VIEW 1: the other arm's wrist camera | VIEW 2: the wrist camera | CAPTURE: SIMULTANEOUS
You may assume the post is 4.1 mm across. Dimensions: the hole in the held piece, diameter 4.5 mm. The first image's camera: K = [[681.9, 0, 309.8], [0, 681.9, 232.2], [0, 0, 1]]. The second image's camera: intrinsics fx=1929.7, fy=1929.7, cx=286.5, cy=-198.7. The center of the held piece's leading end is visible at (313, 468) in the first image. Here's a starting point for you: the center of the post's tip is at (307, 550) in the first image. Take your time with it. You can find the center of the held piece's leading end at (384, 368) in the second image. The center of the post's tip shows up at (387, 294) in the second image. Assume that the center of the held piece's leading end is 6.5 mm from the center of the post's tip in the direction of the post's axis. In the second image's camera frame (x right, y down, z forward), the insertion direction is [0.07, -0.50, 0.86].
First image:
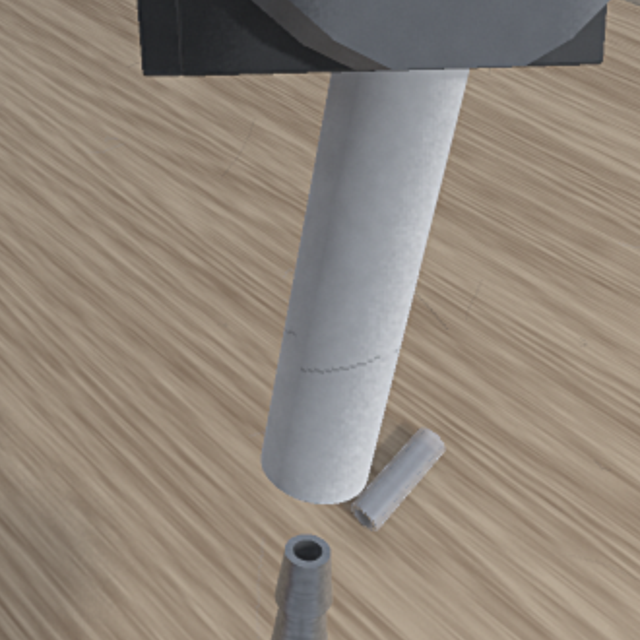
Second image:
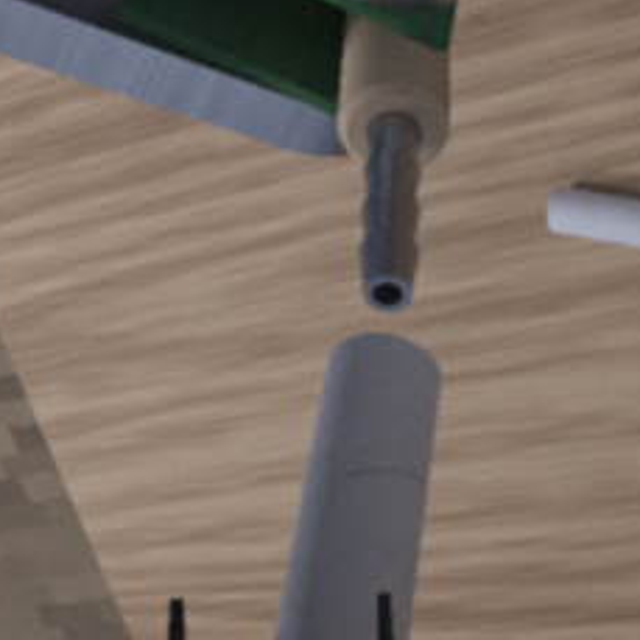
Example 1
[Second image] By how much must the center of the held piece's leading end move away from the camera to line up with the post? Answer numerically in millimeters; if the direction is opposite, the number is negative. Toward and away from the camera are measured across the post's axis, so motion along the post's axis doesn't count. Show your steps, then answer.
The second image: leading end at (384, 368), post at (387, 294)
The first image: leading end at (313, 468), post at (307, 550)
Let g be the gap along the axis, d the offset away from the second image's camera, and s the offset to the right in the second image
s ≈ 0.0 mm
In the second image it looks 4.5 mm out along the axis: 0.7 g + 0.71 d = 4.5
In the first image it looks -0.1 mm across the axis (right is positive): 0.92 d - 0.39 s = -0.1
Solving: g = 6.5 mm, d = -0.1 mm
So: +0.1
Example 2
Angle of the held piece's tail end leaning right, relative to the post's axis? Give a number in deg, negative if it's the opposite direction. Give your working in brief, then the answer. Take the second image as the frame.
Leading end at (384, 368)
10 mm back along its center line: (362, 507)
If it were straight, that would be at (379, 501)
The difference has a component of 16.7 px left
At about 17.52 px/mm, that's 16.7 / 17.52 = 1.0 mm
Its tail end leans asin(1.0 / 10) = 6° that way, so its leading end points right
So: -6
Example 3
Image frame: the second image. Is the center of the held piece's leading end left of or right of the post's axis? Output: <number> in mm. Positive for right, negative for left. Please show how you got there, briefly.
Leading end at (384, 368), post at (387, 294)
Gap along the axis ≈ 6.5 mm
Pushed straight on, it lands at (387, 292)
Its miss has a component of 0.1 px left
Scale that way ≈ 15.55 px/mm
Offset = 0.1 / 15.55 = 0.0 mm
So: 0.0
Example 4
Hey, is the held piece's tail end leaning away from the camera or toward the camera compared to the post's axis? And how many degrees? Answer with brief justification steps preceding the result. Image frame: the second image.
If it were straight, the held piece would be seen about 46° from end-on
It's seen about 51° from end-on
Its tail end leans 51 - 46 = 5° away from the camera, so its leading end points toward the camera
So: 5° away
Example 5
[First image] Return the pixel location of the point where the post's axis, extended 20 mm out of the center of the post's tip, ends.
(333, 275)
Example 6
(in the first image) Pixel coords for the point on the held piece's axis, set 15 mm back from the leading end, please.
(358, 260)
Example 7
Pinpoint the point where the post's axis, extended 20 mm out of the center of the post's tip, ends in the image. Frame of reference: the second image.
(377, 554)
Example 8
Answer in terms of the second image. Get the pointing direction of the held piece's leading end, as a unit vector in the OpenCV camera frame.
[0.17, -0.55, 0.82]
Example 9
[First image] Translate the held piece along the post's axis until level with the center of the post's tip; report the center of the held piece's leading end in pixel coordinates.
(305, 550)
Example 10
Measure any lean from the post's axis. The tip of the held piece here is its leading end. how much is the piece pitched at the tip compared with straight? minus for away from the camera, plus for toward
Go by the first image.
-4°
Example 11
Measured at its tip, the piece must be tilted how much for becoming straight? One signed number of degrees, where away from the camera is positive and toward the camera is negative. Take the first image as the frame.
-4°
